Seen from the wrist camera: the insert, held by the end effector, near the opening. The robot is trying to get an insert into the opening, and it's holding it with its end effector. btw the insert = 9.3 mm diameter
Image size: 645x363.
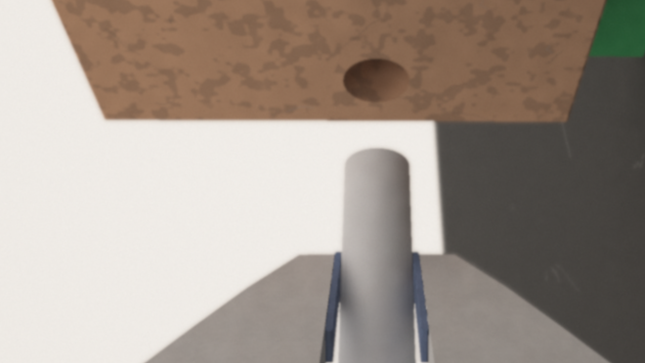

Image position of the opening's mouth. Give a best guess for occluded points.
[376, 81]
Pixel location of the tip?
[377, 166]
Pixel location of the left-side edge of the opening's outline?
[343, 81]
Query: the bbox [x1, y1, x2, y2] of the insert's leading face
[344, 147, 409, 184]
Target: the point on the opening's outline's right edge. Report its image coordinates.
[409, 81]
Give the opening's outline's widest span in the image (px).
66 px
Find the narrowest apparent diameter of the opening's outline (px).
44 px
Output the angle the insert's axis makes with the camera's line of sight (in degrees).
55 deg
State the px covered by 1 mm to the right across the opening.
6.2
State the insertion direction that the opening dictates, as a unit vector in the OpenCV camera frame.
[0.00, -0.78, 0.63]
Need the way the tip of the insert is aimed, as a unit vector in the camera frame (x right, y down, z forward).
[0.00, -0.78, 0.63]
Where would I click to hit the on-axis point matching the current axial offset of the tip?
[376, 184]
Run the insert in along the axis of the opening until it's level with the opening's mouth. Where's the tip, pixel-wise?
[377, 62]
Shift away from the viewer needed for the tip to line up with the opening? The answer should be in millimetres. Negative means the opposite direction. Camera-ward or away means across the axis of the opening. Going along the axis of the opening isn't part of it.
4.5
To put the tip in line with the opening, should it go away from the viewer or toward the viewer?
away
